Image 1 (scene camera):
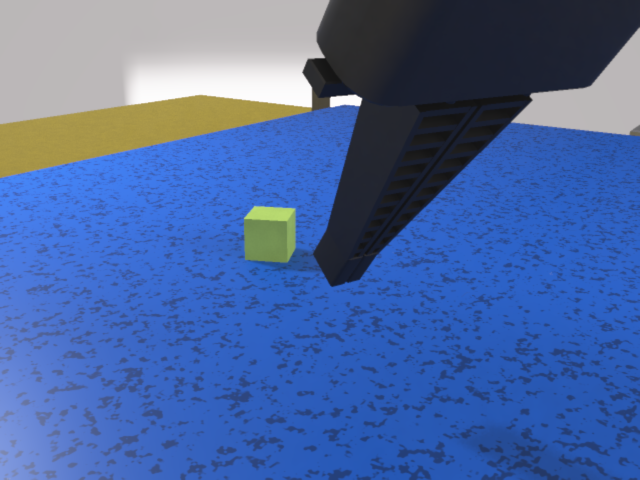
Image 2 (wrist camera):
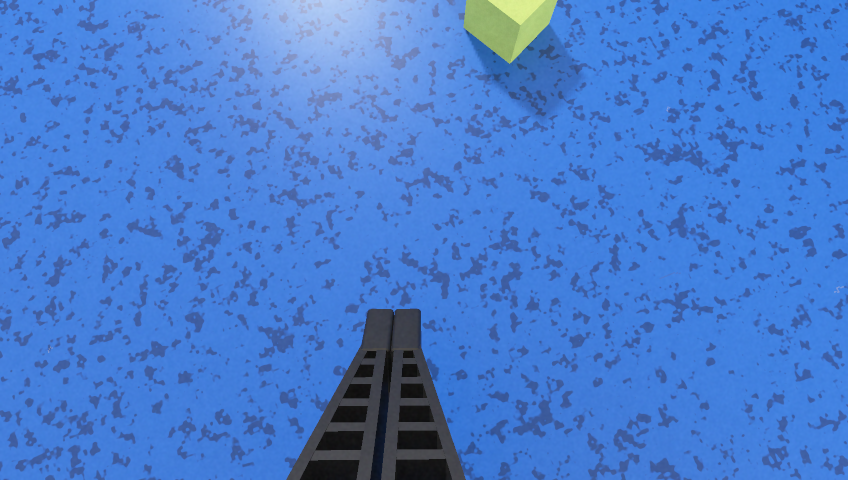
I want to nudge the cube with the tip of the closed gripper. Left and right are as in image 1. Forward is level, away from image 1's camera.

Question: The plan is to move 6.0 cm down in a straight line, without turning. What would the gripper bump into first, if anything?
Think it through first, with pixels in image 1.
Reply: Path of the gripper's tip: [336, 266] to [334, 382]
Height above the table: 5.1 cm to -0.9 cm
After 4.6 cm, a finger hits the table at [355, 369].
Answer: The table
